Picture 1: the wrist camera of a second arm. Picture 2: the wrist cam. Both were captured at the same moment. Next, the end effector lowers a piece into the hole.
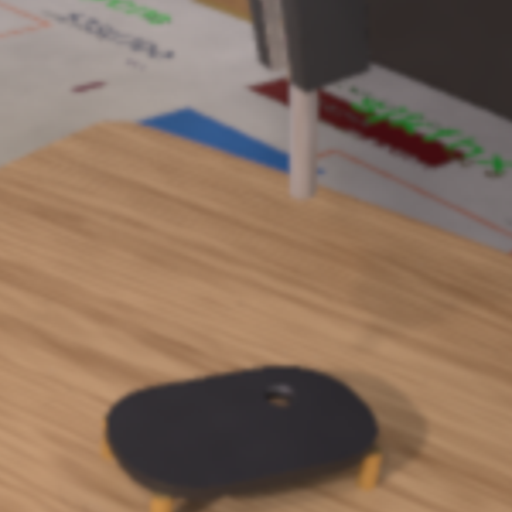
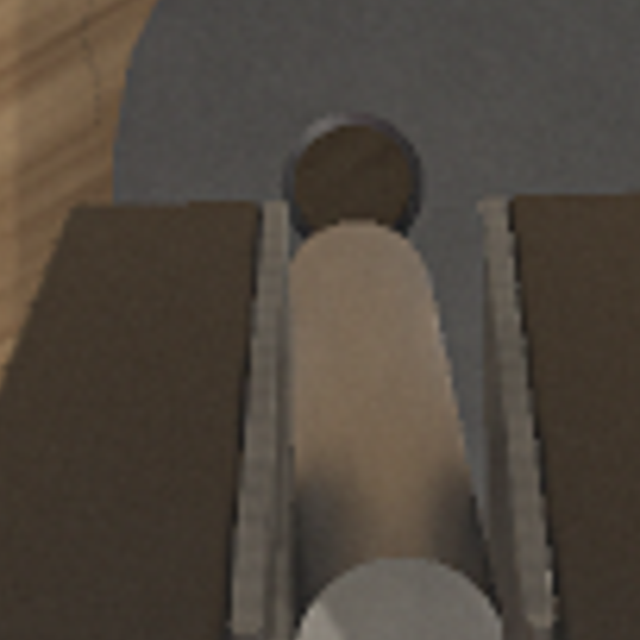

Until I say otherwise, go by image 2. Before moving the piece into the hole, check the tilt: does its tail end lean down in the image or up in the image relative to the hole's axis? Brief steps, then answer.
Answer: Tip at (356, 296)
30 mm back along its center line: (382, 508)
If it were straight, that would be at (365, 388)
The difference has a component of 120.5 px down in the image
At about 31.48 px/mm, that's 120.5 / 31.48 = 3.8 mm
Its tail end leans asin(3.8 / 30) = 7° that way, so its tip points up in the image
Answer: down
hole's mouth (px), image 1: (279, 395)
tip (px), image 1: (303, 192)
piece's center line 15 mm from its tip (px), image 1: (303, 133)
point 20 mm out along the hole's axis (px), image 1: (289, 325)
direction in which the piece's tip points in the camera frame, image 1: [0.05, 0.77, 0.63]
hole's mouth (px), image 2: (352, 185)
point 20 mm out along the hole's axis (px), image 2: (356, 213)
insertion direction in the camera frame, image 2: [-0.03, 0.11, 0.99]
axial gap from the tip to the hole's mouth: 54.8 mm
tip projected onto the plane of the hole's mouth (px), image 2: (347, 197)
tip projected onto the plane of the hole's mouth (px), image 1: (276, 394)
